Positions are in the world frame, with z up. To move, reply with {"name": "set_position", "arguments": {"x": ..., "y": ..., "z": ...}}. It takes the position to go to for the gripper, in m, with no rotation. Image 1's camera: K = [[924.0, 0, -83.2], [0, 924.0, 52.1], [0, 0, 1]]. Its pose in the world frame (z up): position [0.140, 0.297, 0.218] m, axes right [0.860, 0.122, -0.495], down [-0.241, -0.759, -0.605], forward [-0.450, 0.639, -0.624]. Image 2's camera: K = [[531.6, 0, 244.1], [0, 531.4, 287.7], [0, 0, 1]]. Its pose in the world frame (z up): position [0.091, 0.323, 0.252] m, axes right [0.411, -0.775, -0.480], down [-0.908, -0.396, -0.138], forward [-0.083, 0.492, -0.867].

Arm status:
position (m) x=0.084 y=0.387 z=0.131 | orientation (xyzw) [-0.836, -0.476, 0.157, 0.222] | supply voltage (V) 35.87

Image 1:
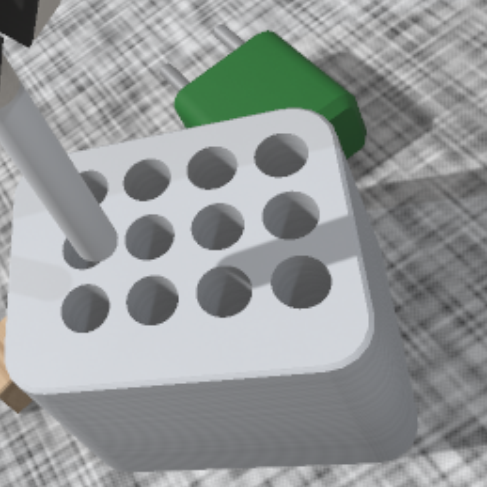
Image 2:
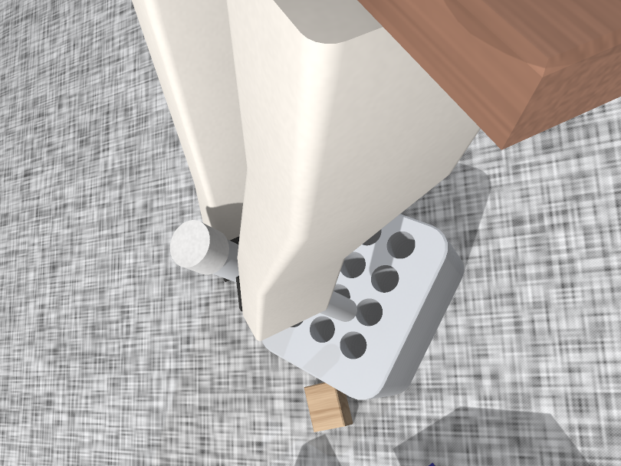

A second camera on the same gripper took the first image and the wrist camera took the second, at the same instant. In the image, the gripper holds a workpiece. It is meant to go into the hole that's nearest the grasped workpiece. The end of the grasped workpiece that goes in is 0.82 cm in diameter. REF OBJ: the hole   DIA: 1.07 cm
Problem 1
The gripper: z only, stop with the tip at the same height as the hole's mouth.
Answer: {"name": "set_position", "arguments": {"x": 0.084, "y": 0.387, "z": 0.108}}
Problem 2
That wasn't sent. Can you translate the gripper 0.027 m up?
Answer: {"name": "set_position", "arguments": {"x": 0.084, "y": 0.387, "z": 0.158}}
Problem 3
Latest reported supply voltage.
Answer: 35.87 V
